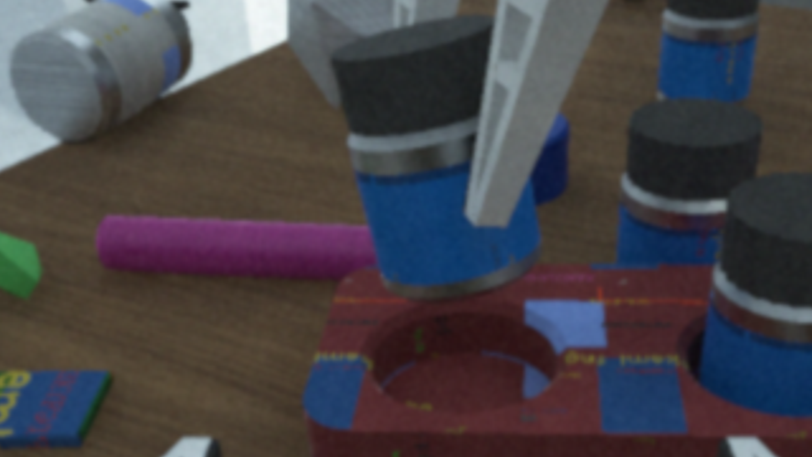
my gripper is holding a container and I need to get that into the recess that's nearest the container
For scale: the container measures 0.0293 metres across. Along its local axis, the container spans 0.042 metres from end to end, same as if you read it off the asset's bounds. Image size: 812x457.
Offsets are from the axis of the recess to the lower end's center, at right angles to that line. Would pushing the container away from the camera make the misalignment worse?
Yes
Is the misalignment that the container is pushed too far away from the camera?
Yes
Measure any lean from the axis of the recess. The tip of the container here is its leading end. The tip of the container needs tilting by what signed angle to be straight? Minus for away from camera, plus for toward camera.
-7.7°
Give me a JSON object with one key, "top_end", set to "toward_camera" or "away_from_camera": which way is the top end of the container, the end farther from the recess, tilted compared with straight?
{"top_end": "away_from_camera"}
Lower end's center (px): (464, 274)
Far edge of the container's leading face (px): (465, 250)
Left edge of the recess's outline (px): (370, 354)
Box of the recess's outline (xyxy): [370, 304, 557, 406]
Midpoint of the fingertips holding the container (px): (444, 176)
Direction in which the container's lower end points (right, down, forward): [0.20, 0.85, 0.49]
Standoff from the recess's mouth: 15 mm
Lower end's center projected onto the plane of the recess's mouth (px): (466, 345)
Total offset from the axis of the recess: 2 mm
